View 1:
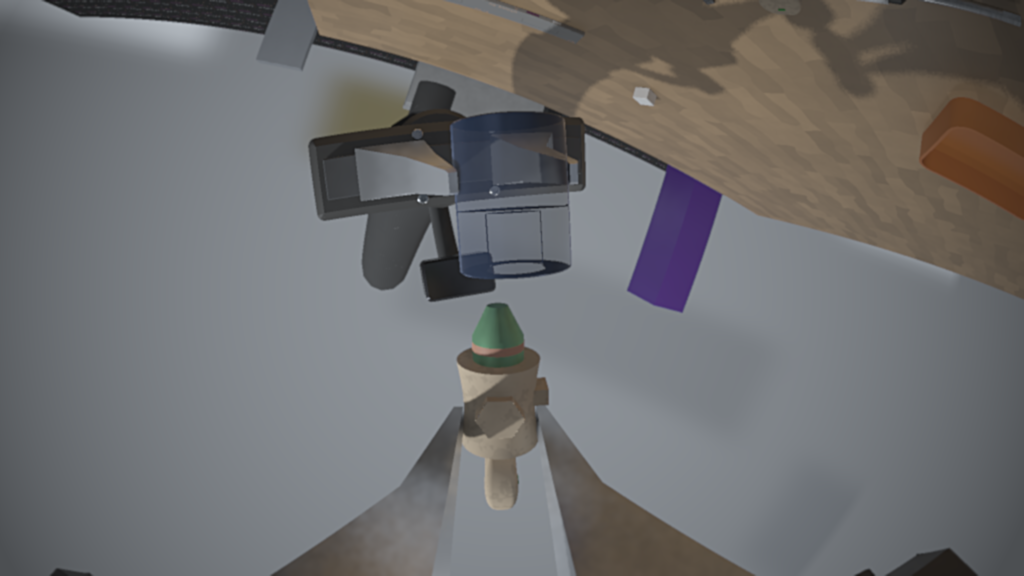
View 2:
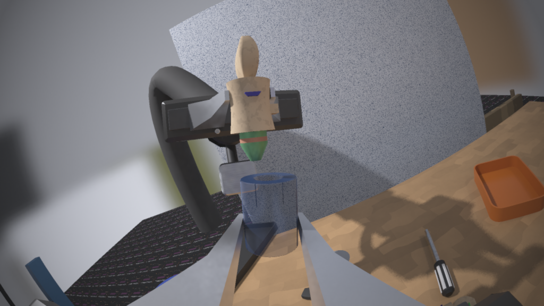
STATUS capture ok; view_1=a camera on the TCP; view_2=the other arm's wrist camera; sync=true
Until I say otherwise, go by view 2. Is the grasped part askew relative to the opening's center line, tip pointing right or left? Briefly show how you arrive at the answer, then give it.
Tip at (255, 160)
50 mm back along its center line: (246, 67)
If it were straight, that would be at (251, 66)
The difference has a component of 4.5 px left
At about 1.88 px/mm, that's 4.5 / 1.88 = 2.4 mm
Its back end leans asin(2.4 / 50) = 3° that way, so its tip points right
Answer: Right

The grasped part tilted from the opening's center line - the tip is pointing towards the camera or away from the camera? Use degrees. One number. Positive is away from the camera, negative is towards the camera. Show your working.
If it were straight, the grasped part would be seen about 83° from end-on
It's seen about 83° from end-on
Its back end leans 83 - 83 = 0°
Answer: 0

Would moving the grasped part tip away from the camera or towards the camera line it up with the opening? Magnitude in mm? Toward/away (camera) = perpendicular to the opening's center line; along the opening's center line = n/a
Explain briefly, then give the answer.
Tip at (255, 160), opening at (268, 177)
Gap along the axis ≈ 9.2 mm
Pushed straight in, it lands at (256, 177)
Its miss has a component of 0.6 px away from the camera
Scale that way ≈ 0.37 px/mm
Offset = 0.6 / 0.37 = 1.6 mm
Answer: Towards, 1.6 mm
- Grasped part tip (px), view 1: (497, 305)
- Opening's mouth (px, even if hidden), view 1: (516, 268)
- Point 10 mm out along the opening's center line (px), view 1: (518, 303)
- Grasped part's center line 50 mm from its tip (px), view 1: (500, 459)
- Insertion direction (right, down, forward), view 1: [-0.06, -0.97, -0.23]
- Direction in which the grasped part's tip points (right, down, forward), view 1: [-0.01, -0.98, -0.22]
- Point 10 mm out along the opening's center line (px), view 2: (267, 158)
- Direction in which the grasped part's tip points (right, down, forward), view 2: [0.10, 0.99, 0.10]
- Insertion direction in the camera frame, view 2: [0.05, 0.99, 0.09]
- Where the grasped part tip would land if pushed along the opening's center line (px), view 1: (495, 271)
